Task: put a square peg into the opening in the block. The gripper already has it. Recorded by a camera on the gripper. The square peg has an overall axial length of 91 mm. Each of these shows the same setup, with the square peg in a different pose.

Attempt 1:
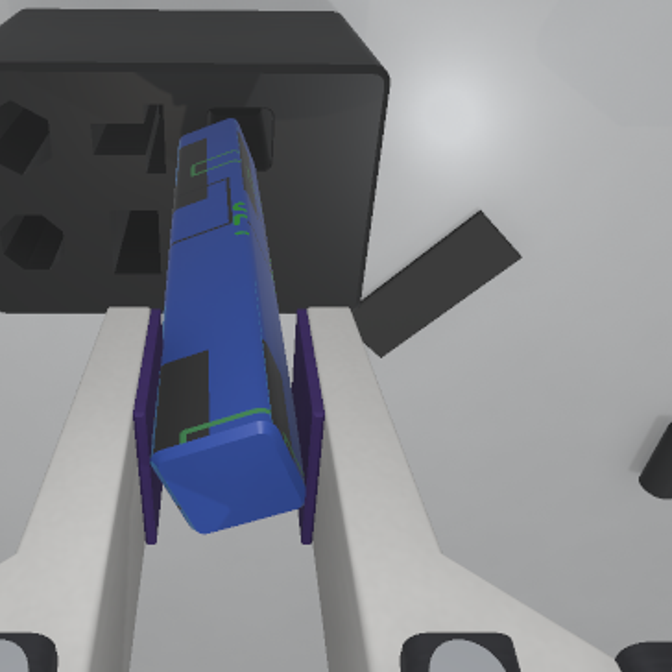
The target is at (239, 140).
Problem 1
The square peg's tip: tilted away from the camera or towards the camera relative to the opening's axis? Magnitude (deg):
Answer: 0 degrees

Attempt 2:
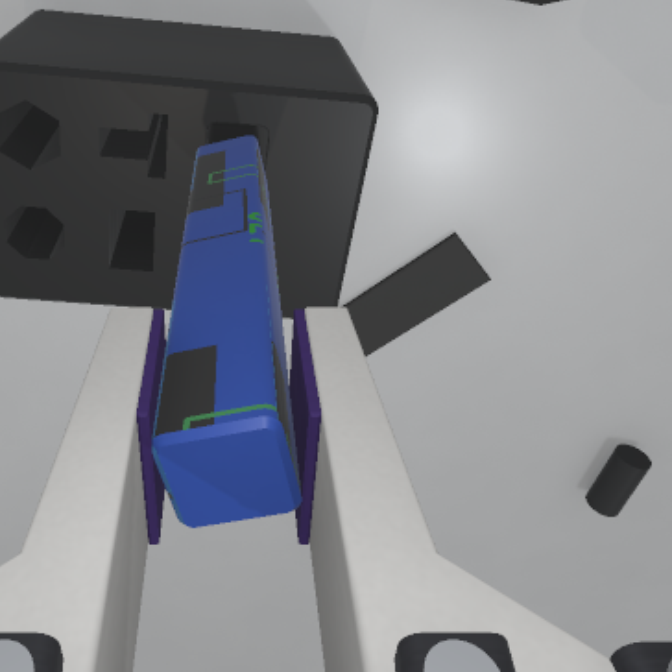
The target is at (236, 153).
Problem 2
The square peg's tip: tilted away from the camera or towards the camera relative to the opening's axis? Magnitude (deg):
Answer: away, 3 degrees

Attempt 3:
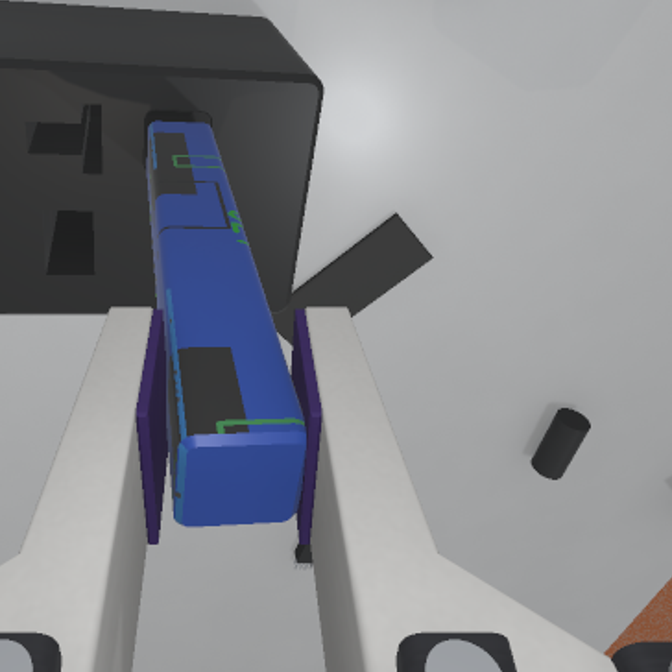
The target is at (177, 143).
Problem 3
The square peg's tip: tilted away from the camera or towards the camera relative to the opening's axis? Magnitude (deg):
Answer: 0 degrees

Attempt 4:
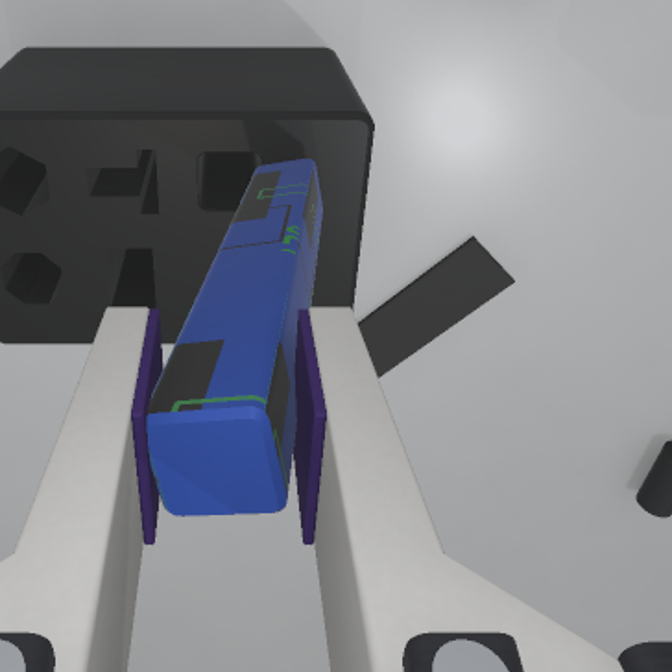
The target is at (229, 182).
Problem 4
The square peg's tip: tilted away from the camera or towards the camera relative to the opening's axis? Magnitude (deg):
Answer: away, 7 degrees
